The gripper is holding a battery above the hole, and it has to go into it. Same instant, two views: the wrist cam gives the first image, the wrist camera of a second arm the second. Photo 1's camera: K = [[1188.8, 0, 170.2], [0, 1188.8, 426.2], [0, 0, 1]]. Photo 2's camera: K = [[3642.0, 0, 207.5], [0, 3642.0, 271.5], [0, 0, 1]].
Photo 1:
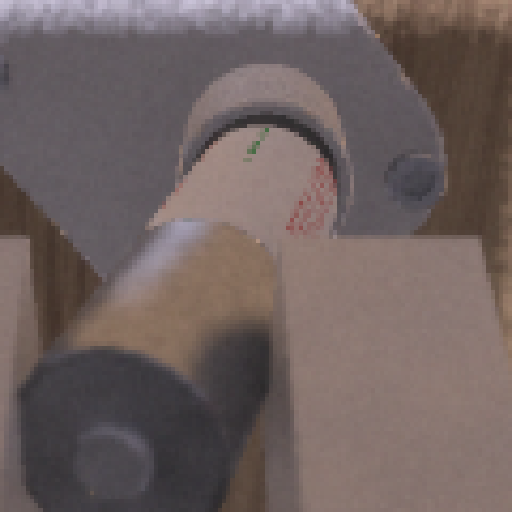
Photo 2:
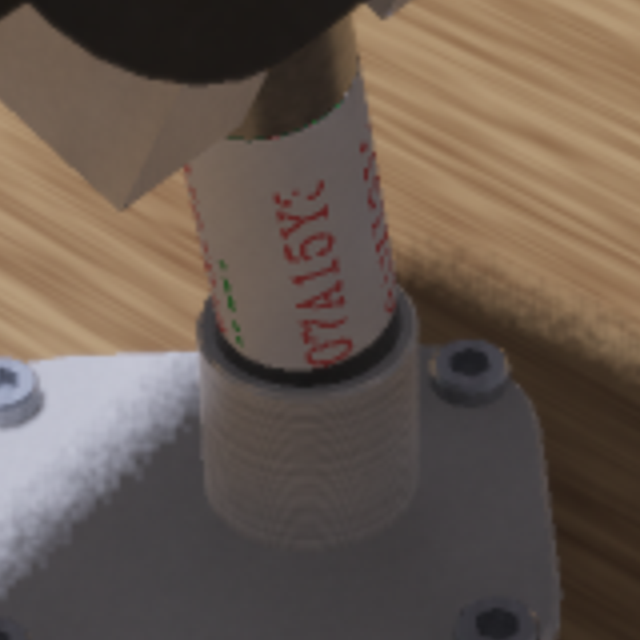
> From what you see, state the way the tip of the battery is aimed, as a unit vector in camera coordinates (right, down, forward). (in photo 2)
[0.14, 0.64, 0.76]
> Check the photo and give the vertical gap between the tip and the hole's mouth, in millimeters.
2
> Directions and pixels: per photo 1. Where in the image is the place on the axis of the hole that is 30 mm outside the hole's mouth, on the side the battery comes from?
(266, 309)
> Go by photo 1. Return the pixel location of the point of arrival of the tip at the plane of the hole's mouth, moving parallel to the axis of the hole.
(263, 191)
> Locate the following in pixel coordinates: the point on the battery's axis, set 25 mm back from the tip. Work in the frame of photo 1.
(206, 298)
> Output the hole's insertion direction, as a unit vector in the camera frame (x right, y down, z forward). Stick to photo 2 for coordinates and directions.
[0.04, 0.75, 0.66]
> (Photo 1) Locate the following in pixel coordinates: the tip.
(263, 198)
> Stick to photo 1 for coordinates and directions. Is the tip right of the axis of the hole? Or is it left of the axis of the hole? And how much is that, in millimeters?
0 mm
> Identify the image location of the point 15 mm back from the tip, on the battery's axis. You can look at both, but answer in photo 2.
(281, 174)
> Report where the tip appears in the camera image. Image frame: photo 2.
(306, 300)
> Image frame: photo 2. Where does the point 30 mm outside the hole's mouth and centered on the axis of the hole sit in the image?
(298, 16)
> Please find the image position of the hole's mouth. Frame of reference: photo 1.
(264, 190)
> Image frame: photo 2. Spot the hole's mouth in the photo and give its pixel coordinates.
(306, 322)
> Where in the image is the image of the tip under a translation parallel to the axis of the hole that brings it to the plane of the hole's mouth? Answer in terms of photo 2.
(307, 323)
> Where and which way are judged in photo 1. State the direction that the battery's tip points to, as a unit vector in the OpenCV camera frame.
[0.25, -0.47, 0.85]
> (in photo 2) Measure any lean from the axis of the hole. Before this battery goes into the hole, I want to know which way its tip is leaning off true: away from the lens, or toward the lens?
Away from the lens
